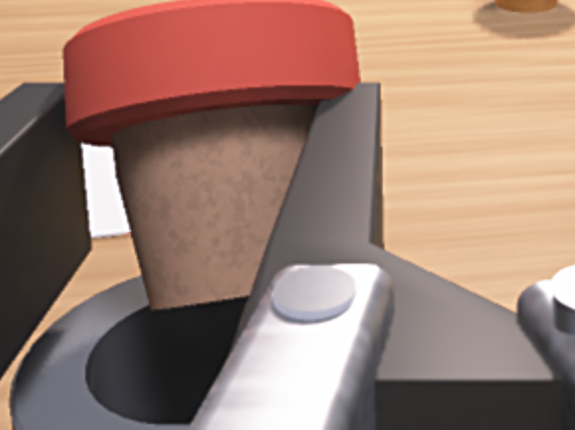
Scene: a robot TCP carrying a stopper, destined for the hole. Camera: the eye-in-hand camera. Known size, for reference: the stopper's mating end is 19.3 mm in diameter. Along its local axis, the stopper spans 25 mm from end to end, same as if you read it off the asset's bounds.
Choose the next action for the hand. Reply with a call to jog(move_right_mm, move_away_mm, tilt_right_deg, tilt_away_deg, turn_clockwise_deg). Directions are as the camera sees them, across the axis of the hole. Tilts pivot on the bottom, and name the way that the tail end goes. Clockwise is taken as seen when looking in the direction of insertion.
jog(-3.1, 0.3, 1, -30, 0)
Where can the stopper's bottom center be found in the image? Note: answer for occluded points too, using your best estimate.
[235, 295]
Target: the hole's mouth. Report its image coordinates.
[203, 349]
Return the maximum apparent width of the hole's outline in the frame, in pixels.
234 px
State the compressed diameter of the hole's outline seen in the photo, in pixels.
131 px
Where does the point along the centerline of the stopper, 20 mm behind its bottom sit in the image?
[216, 76]
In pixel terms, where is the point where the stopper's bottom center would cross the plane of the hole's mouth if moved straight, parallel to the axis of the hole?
[238, 345]
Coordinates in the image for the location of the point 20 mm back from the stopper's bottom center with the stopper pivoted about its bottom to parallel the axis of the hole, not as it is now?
[223, 86]
